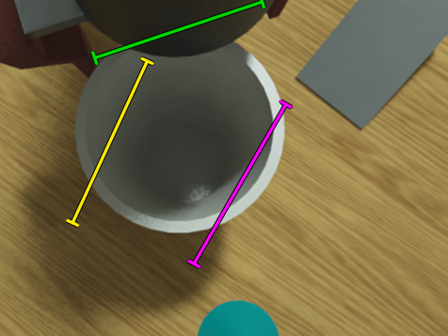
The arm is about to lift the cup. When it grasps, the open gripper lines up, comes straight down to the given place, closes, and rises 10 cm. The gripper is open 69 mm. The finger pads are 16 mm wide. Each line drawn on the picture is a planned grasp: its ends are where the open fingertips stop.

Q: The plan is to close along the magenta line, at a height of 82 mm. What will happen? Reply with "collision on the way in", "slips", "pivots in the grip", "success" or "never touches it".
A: slips
